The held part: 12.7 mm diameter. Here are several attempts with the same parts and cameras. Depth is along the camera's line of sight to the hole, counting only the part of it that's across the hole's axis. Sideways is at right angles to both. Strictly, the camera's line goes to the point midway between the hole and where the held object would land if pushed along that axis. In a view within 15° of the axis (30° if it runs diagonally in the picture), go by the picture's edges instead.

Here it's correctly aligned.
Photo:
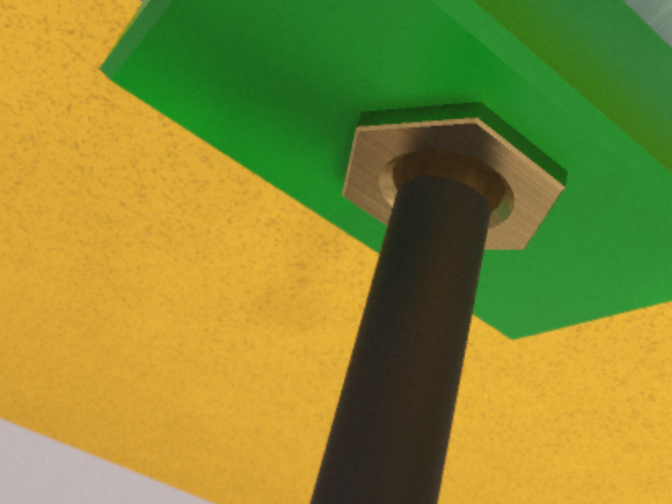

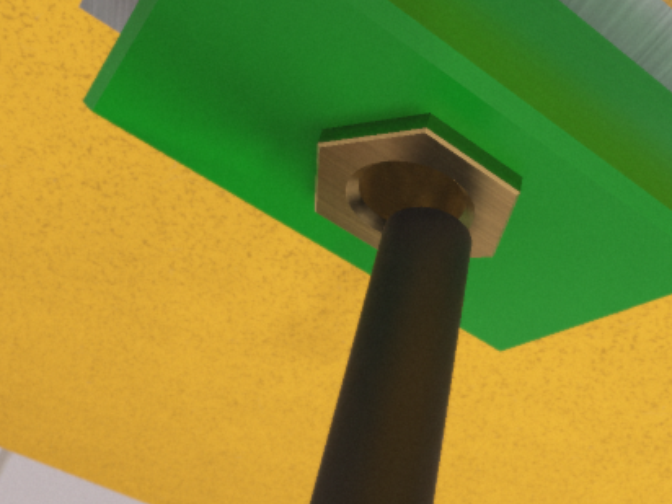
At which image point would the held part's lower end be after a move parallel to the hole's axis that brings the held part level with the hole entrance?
x=429, y=228

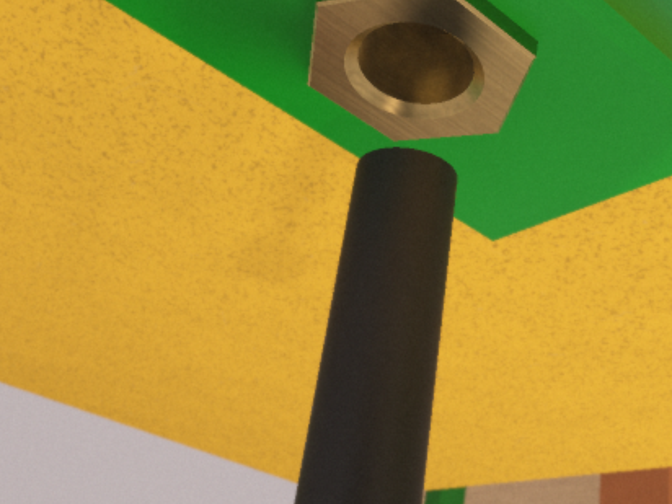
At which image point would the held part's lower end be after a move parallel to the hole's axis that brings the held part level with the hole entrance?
x=422, y=98

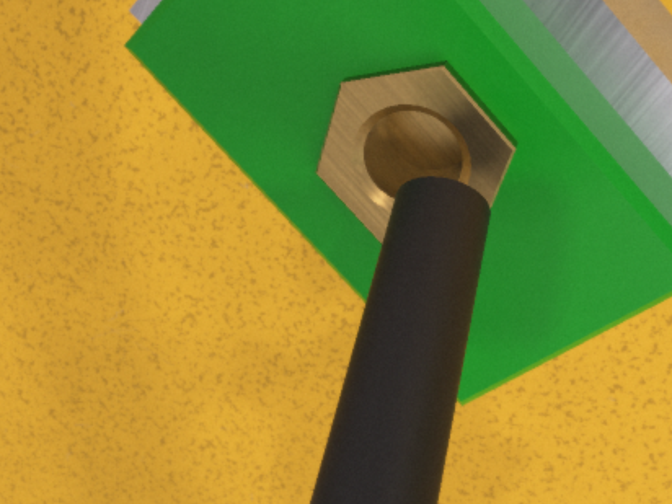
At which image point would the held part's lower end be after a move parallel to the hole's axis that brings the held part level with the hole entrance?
x=458, y=169

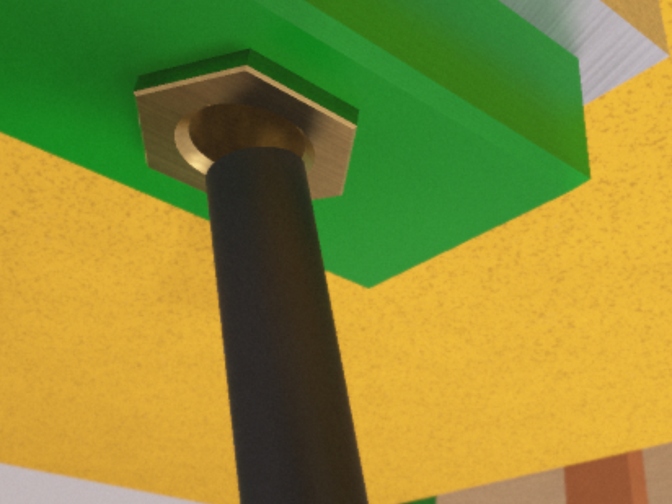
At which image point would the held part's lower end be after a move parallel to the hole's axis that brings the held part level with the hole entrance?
x=260, y=152

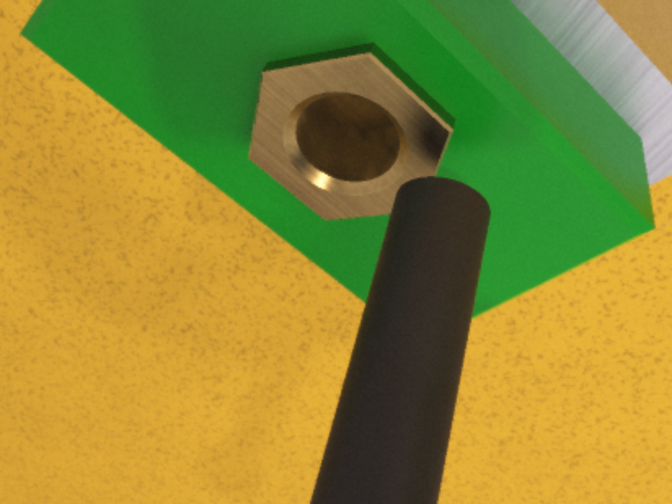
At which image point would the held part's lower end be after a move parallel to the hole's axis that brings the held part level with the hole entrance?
x=448, y=168

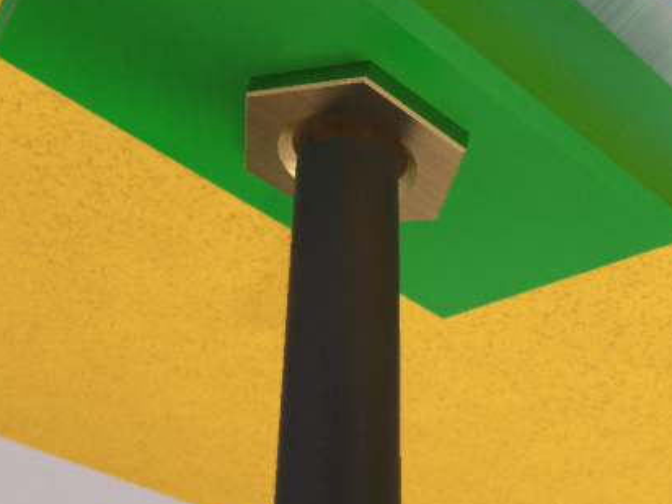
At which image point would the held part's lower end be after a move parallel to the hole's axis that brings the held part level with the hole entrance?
x=350, y=152

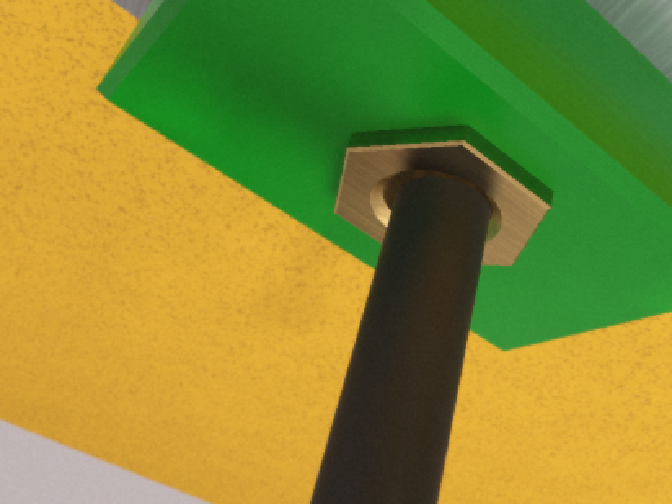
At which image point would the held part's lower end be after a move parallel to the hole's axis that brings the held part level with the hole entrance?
x=444, y=199
